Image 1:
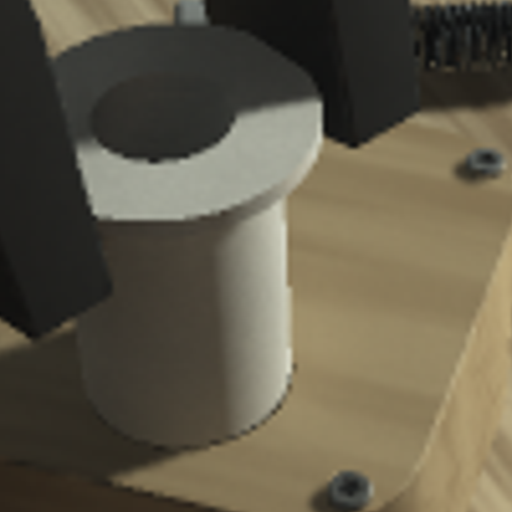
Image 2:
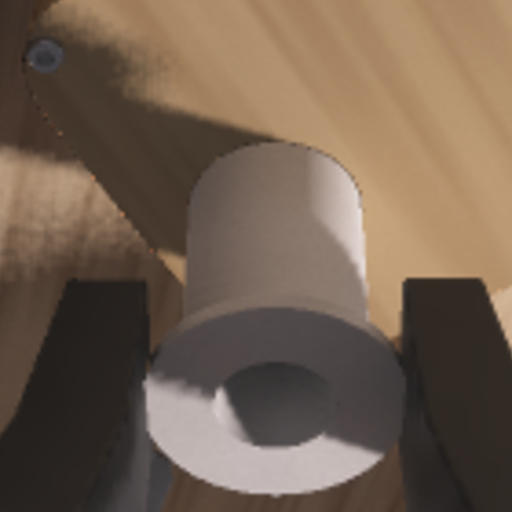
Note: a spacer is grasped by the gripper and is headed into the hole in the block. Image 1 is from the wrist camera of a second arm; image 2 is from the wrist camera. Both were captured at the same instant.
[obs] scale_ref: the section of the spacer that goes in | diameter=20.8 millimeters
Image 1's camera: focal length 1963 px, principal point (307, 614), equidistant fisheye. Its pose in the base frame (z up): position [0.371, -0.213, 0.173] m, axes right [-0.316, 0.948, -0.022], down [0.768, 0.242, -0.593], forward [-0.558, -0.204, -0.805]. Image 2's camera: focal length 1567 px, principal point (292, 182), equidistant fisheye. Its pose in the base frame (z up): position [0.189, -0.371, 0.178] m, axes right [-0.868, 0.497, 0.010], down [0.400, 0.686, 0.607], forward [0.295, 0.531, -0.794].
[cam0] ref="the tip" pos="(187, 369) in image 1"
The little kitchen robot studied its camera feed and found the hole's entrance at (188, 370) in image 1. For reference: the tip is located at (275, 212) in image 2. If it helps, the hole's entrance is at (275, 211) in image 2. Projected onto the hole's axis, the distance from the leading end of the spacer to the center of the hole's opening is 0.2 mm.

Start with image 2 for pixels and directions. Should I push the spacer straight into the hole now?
Yes. It's lined up and straight, so push it straight in.
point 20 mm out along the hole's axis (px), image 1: (173, 222)
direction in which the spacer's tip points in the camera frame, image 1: [0.02, 0.59, 0.80]
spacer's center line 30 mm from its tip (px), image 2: (275, 389)
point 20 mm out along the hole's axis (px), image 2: (276, 324)
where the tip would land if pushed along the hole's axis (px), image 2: (275, 211)
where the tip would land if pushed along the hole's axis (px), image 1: (187, 370)
